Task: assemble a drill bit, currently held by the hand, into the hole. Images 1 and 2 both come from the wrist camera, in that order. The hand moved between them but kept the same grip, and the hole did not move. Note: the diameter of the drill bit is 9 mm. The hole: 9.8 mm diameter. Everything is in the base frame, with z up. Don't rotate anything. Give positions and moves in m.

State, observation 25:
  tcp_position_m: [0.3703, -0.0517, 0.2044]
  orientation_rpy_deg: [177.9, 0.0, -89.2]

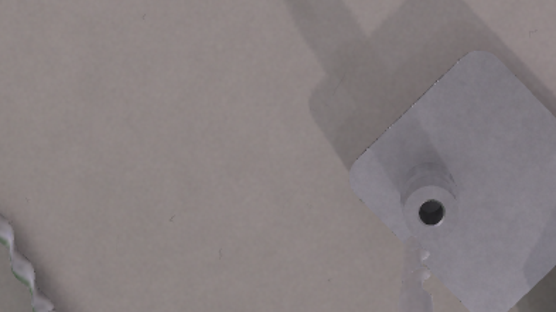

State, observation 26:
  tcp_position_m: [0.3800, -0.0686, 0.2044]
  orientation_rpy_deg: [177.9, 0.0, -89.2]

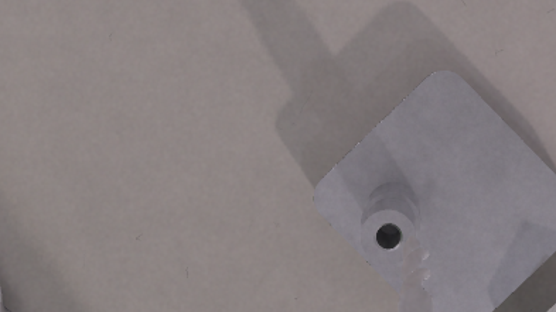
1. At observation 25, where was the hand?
[0.3703, -0.0517, 0.2044]
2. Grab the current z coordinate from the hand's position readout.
0.2044
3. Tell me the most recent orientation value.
[177.9, 0.0, -89.2]
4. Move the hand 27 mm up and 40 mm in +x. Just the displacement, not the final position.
[0.0400, 0.0000, 0.0270]
